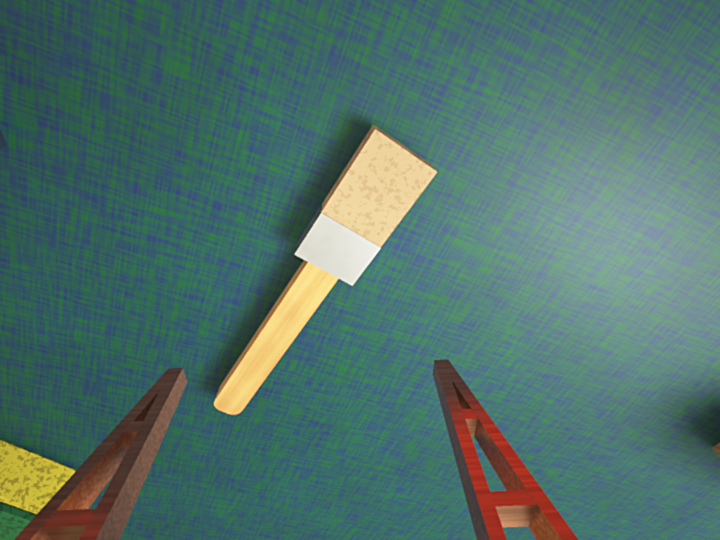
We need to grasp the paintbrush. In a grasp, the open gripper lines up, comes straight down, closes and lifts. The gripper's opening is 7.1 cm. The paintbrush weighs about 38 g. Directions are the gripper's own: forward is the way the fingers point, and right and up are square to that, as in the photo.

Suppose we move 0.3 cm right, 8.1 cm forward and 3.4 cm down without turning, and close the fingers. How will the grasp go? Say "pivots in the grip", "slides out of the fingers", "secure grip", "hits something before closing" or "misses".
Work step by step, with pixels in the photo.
Open fingertips: (259, 308) and (400, 304)
Their height above the table: 2.3 cm
Way in: clear.
Between the pads: nothing. They close 1.1 cm short of it.
Answer: misses
